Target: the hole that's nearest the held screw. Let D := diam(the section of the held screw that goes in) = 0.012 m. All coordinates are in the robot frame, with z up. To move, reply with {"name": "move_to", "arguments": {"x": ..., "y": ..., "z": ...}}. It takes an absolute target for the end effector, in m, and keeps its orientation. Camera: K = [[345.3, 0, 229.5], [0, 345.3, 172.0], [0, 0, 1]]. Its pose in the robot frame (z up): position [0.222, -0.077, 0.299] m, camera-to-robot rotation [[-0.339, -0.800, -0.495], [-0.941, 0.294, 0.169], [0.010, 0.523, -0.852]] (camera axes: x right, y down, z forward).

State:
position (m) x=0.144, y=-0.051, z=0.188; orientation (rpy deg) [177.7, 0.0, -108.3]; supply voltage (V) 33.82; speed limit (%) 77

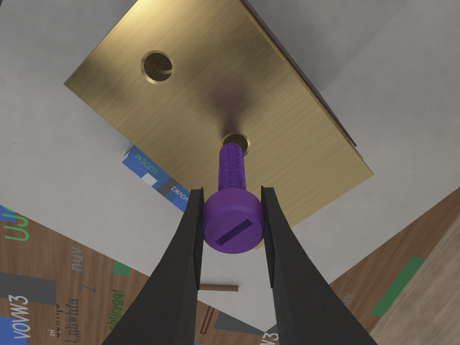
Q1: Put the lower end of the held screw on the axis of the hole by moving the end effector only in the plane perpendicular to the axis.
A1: {"name": "move_to", "arguments": {"x": 0.142, "y": -0.053, "z": 0.188}}

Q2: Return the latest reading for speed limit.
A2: 77%

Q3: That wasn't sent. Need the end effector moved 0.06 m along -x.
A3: {"name": "move_to", "arguments": {"x": 0.084, "y": -0.051, "z": 0.188}}
